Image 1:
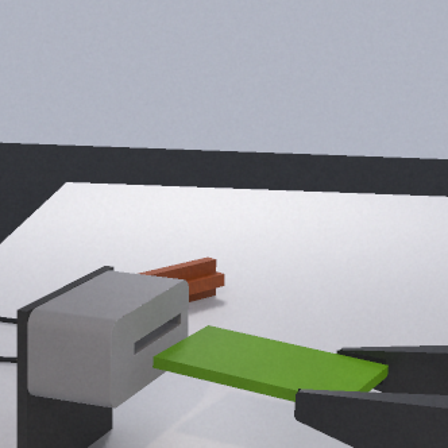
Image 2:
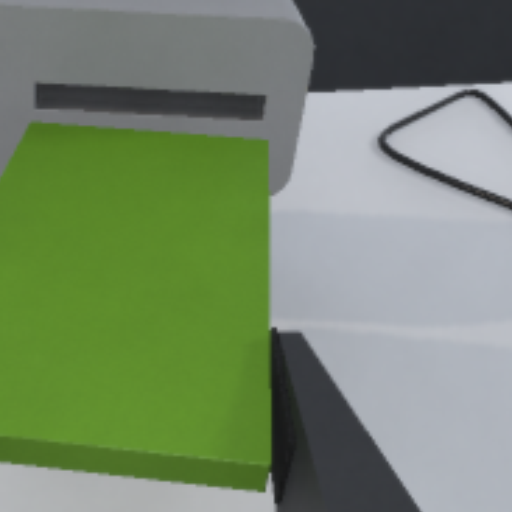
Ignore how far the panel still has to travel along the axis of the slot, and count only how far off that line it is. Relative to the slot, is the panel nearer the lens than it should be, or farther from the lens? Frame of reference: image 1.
Farther
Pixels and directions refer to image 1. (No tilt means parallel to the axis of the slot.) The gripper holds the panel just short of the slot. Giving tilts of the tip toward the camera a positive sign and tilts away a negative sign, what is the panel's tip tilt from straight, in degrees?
-4°
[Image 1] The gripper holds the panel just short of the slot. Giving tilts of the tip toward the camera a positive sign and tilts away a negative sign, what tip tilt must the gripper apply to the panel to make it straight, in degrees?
+4°
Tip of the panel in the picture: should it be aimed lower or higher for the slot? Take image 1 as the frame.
lower
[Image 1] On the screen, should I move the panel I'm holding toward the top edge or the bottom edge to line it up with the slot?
top
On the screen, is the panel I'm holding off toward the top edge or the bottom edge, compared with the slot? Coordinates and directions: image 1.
bottom
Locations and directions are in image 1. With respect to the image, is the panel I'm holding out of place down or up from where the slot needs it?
down
